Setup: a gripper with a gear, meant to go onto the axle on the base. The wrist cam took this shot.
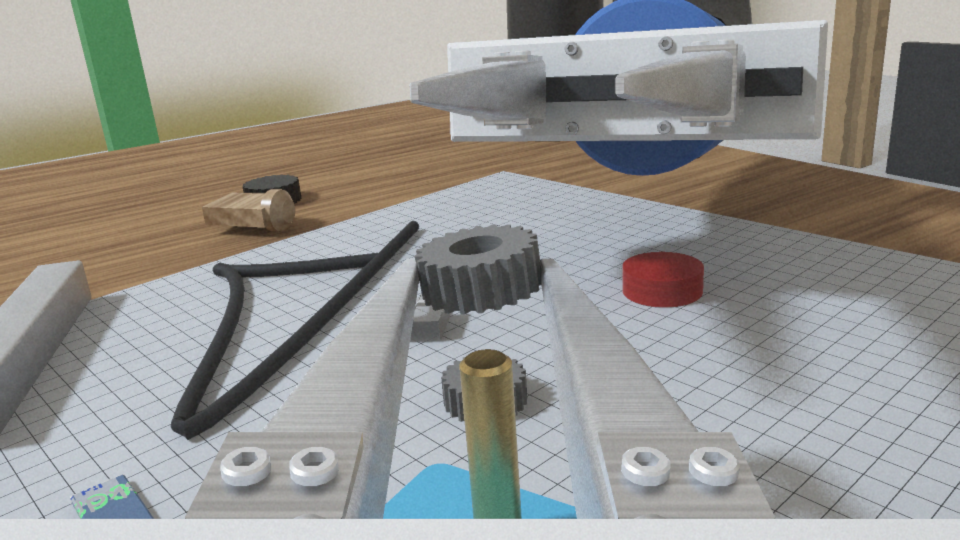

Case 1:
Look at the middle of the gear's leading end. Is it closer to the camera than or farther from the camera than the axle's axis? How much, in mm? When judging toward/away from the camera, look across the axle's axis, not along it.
farther, 13 mm

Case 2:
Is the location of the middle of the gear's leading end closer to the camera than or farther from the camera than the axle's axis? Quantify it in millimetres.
farther, 13 mm

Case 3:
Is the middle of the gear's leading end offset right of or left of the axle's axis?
right

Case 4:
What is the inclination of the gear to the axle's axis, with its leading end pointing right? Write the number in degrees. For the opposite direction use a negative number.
5

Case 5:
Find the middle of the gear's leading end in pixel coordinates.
(482, 288)

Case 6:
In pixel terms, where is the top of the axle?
(485, 359)

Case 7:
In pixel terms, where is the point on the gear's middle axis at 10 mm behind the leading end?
(476, 247)

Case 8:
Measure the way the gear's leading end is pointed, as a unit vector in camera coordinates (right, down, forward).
[0.15, 0.92, 0.35]

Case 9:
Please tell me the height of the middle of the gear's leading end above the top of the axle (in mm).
12 mm

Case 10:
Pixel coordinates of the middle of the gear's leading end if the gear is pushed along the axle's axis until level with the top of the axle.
(486, 333)

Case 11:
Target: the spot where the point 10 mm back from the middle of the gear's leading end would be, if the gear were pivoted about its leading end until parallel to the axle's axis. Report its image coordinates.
(479, 247)
